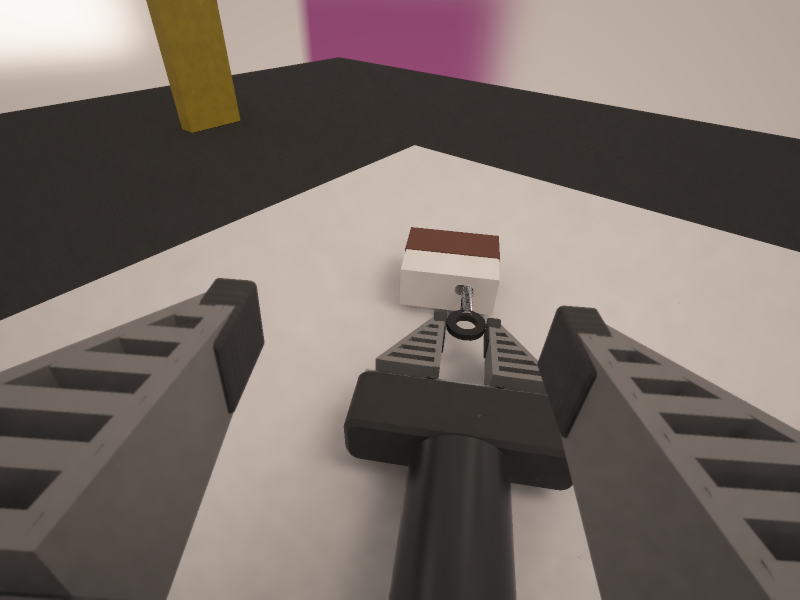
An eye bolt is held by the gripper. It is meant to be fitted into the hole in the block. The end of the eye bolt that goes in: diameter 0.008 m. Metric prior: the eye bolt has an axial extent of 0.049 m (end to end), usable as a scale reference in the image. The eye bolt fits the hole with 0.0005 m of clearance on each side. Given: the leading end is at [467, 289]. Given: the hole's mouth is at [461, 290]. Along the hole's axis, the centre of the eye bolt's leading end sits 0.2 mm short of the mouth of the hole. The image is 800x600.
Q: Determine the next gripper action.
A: Move the eye bolt 4.5 mm to the left and 0.8 mm away from the viewer. Then guide it straight in.
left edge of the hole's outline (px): [454, 289]
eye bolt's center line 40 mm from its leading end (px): [465, 327]
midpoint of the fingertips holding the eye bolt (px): [465, 324]
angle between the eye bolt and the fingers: 0°
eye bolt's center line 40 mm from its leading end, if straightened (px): [465, 327]
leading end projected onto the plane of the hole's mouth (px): [467, 289]
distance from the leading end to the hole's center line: 4.6 mm
